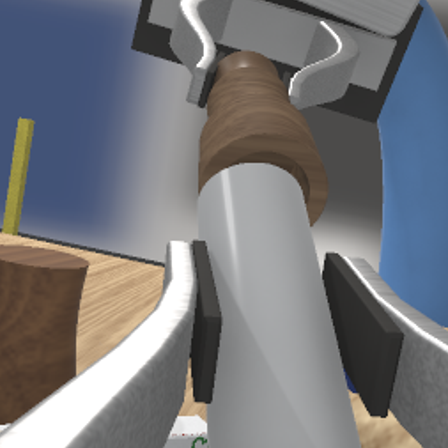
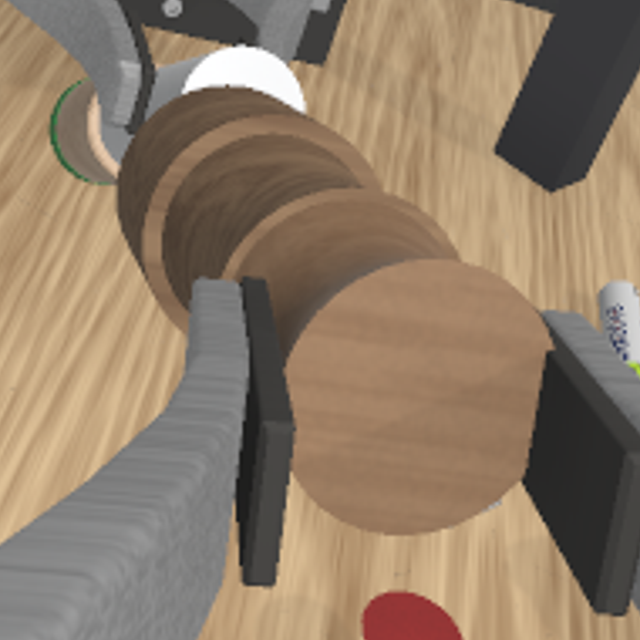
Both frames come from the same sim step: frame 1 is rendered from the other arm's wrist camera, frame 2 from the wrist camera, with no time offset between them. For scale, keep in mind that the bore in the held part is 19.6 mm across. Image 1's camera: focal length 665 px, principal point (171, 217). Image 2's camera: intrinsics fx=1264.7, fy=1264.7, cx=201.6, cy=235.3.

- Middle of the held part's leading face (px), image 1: (263, 193)
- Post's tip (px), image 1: (250, 204)
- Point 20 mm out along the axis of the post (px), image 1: (241, 139)
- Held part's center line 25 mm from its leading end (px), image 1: (254, 146)
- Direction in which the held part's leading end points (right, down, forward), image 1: [-0.04, 0.49, -0.87]
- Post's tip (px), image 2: (243, 112)
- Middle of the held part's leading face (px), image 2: (222, 192)
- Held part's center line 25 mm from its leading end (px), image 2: (269, 241)
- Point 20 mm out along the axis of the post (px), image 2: (293, 105)
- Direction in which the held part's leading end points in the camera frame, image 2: [-0.18, -0.24, 0.95]
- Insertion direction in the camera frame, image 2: [-0.28, -0.05, 0.96]
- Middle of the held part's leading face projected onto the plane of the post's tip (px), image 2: (182, 190)
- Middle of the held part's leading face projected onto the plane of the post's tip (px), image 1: (273, 257)
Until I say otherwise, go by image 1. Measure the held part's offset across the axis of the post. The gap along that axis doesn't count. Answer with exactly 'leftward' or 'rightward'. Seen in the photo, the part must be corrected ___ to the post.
leftward
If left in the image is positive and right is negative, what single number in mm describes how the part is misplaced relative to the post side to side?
-2.8 mm
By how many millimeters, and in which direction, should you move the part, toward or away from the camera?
13.9 mm toward the camera
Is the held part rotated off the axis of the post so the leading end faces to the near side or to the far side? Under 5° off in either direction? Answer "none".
Near side
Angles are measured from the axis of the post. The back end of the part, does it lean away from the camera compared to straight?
Yes
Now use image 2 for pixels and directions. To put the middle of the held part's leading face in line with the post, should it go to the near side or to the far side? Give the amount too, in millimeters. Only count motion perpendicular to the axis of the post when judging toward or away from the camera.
9.4 mm to the far side
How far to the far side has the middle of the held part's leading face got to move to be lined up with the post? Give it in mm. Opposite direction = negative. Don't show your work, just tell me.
9.4
